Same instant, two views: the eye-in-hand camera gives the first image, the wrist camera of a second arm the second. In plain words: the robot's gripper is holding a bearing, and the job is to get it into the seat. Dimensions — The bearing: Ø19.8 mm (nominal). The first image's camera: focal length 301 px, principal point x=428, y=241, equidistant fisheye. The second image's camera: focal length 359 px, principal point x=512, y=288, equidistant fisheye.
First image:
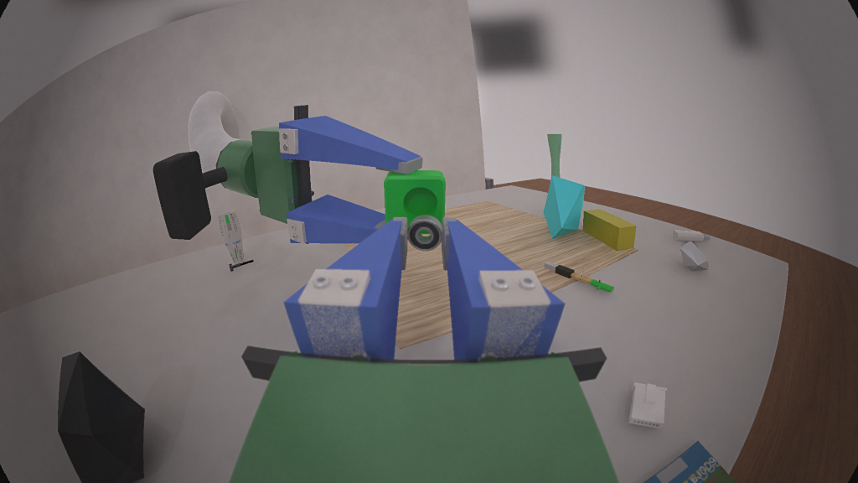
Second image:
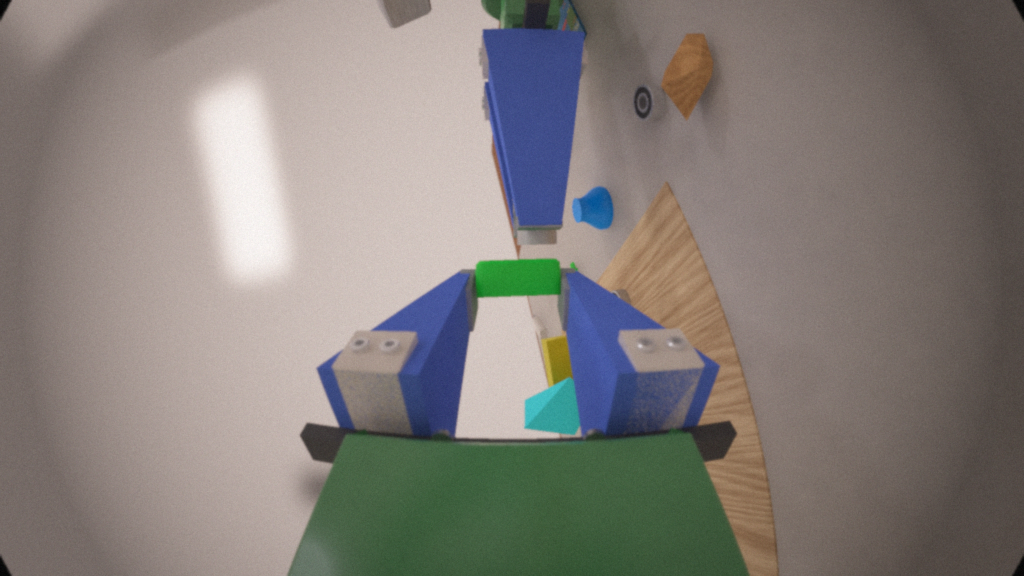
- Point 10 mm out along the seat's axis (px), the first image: x=420, y=209
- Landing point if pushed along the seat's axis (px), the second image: x=538, y=261
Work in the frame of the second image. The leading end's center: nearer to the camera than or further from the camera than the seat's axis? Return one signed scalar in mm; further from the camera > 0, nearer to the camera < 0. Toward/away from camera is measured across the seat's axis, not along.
5
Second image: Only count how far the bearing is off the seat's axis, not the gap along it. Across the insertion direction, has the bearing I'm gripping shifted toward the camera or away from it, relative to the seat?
It has shifted away from the camera.
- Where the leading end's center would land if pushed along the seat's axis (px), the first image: x=425, y=224
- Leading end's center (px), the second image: x=537, y=244
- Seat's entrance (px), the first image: x=420, y=203
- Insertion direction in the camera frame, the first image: [-0.01, -0.45, 0.90]
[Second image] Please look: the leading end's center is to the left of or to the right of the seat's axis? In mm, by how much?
Right, 13 mm
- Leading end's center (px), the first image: x=425, y=230
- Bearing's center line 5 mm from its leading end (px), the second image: x=537, y=234
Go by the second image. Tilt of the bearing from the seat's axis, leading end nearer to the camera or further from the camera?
Further
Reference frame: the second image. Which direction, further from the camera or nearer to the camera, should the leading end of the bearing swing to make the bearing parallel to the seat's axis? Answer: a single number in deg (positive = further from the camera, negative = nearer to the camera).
-6.7
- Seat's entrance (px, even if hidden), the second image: x=511, y=262
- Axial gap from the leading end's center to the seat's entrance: 9 mm
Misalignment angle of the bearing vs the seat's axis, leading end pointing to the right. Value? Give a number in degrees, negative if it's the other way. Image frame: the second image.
-0.5
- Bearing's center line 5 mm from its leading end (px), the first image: x=424, y=234
